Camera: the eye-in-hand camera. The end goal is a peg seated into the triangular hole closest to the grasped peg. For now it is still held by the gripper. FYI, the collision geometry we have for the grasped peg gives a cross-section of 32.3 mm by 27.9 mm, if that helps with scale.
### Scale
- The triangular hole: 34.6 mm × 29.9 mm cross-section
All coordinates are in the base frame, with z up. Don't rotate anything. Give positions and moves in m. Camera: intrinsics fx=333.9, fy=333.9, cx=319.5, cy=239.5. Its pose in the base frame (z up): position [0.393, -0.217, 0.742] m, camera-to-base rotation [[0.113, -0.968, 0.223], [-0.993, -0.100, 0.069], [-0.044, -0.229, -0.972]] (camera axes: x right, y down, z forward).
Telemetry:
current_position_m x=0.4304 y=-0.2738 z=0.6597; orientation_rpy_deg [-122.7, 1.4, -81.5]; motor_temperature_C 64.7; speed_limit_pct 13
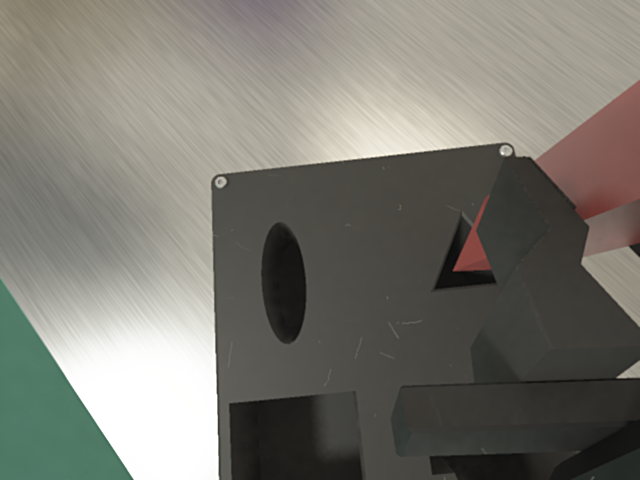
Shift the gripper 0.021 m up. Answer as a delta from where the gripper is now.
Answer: x=0.0000 y=0.0000 z=0.0210
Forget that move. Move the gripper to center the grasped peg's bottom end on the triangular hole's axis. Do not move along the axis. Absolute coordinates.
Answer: x=0.4263 y=-0.2714 z=0.6597
